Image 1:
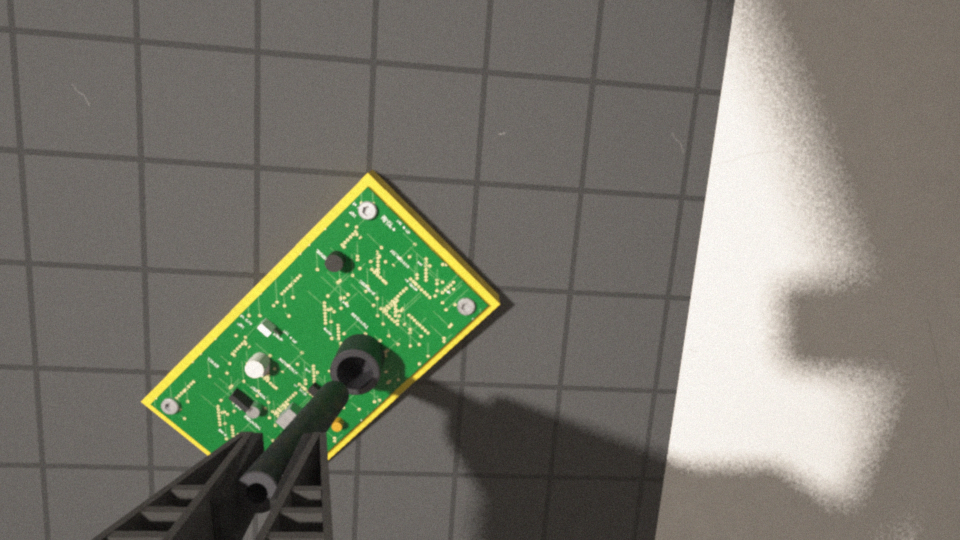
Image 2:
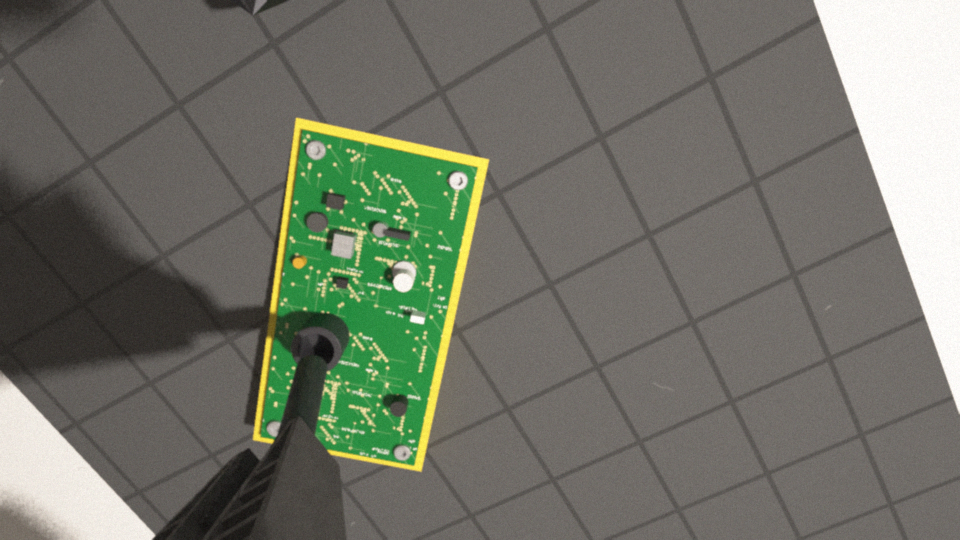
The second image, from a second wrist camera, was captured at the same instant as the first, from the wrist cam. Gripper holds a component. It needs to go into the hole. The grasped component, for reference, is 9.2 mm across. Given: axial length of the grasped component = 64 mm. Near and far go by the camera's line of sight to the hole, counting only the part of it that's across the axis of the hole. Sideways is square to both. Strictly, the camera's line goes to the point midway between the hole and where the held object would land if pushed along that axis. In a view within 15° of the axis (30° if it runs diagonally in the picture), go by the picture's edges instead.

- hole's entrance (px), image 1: (354, 373)
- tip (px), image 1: (334, 395)
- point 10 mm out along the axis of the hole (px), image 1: (349, 386)
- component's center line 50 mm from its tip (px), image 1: (280, 463)
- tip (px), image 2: (312, 368)
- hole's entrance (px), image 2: (315, 350)
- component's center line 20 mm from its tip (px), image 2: (303, 406)
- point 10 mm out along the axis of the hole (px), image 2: (307, 363)
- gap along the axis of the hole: 17 mm
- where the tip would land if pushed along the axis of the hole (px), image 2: (325, 347)
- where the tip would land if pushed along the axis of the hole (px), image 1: (344, 371)

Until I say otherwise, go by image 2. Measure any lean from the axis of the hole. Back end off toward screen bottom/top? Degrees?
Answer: Toward screen bottom, 6°

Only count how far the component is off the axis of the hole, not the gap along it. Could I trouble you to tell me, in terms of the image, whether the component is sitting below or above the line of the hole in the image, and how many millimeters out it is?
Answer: Above, 1 mm

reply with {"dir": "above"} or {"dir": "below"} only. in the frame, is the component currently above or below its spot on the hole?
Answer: {"dir": "above"}

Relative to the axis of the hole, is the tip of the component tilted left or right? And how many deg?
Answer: left, 7°

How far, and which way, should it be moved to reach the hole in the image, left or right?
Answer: 3 mm left

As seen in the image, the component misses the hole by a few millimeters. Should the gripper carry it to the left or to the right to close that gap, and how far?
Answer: To the left, 3 mm
